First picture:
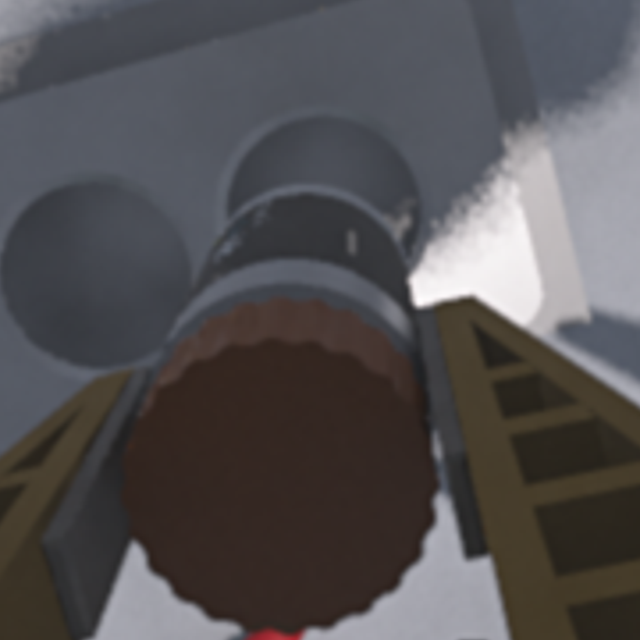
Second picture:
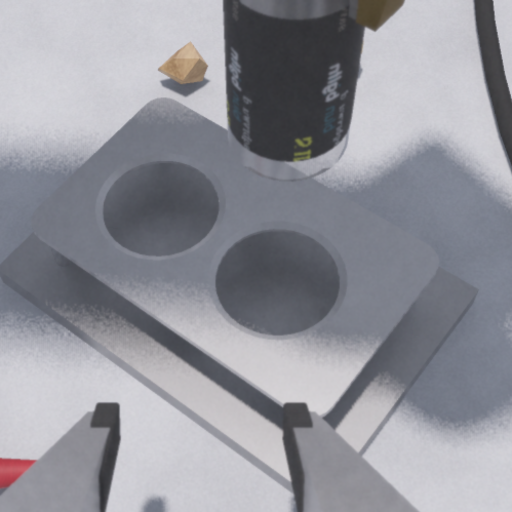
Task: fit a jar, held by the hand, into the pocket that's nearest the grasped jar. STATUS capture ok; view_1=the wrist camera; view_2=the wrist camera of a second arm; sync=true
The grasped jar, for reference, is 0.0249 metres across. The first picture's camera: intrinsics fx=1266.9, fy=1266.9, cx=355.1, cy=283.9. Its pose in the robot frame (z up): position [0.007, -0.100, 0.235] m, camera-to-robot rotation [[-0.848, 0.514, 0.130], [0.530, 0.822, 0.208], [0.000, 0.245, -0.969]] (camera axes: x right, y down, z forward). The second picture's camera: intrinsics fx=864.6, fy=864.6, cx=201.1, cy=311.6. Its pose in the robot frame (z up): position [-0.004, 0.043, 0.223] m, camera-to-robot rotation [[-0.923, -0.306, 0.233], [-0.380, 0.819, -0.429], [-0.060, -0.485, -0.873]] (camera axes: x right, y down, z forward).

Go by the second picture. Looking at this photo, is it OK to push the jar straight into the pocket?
Yes. It's lined up and straight, so push it straight in.
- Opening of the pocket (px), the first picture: [323, 215]
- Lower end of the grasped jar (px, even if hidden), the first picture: [308, 280]
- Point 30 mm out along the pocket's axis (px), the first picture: [318, 255]
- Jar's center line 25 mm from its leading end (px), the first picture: [301, 336]
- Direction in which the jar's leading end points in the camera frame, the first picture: [0.00, -0.24, 0.97]
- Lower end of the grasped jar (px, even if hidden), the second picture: [287, 139]
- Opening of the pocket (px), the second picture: [277, 278]
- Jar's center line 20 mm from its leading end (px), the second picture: [291, 69]
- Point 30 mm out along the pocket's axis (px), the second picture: [279, 210]
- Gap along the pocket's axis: 52.9 mm
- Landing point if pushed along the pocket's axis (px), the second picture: [282, 272]
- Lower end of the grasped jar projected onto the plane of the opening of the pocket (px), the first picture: [320, 202]
